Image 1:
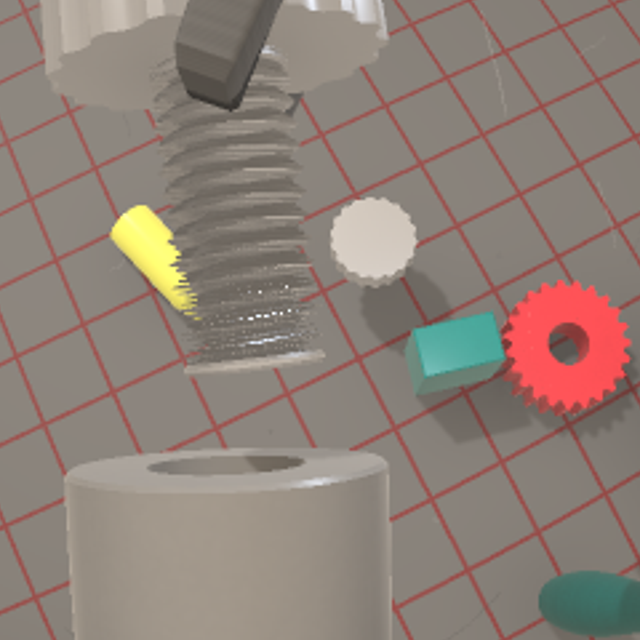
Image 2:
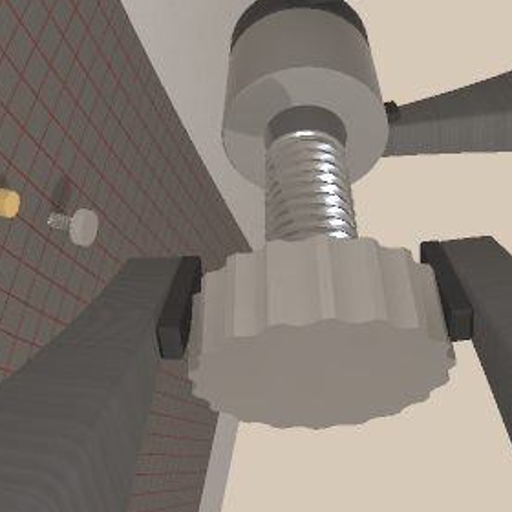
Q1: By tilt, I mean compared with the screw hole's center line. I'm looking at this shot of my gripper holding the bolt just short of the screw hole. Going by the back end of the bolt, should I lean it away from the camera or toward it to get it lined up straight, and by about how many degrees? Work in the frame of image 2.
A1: Toward the camera, 5°

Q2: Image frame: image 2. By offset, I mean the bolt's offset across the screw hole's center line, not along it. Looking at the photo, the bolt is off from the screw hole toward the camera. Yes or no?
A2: Yes

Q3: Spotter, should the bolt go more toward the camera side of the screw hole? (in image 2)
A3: No
